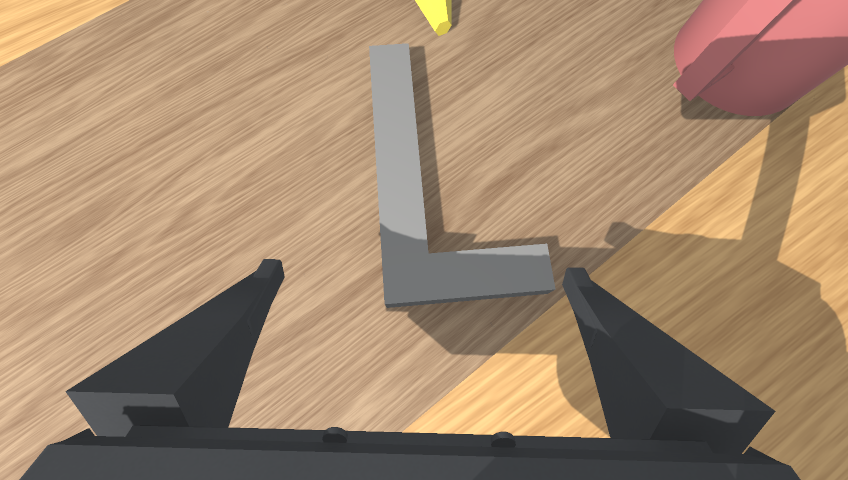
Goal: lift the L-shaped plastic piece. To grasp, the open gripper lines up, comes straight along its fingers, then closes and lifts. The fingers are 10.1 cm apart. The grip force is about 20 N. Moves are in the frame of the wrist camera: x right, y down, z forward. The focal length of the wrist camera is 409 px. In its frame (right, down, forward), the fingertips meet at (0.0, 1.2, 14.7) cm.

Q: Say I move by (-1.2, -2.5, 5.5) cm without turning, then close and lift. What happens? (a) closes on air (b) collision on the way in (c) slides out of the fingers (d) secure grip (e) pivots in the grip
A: d

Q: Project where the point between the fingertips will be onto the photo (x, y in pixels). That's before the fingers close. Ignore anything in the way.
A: (399, 212)

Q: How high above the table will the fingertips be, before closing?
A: 0.7 cm

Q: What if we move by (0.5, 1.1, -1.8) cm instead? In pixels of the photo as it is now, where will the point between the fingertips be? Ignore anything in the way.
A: (438, 312)

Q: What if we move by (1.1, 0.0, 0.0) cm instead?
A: (454, 272)

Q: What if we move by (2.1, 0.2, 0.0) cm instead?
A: (482, 277)

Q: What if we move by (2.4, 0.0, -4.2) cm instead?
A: (518, 285)

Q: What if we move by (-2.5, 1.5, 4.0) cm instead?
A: (369, 297)
